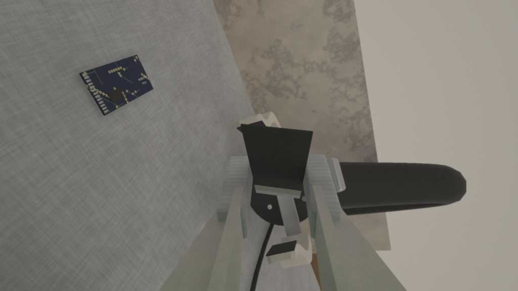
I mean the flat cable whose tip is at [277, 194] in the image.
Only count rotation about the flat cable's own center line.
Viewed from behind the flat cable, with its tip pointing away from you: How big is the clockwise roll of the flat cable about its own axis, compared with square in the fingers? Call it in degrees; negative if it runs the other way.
9
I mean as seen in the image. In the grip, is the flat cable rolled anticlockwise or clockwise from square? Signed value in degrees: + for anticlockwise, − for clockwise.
-9
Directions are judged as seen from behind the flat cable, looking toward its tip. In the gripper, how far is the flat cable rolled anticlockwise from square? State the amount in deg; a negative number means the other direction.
-9
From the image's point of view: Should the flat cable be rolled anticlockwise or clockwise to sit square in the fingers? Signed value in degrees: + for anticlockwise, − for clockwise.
9
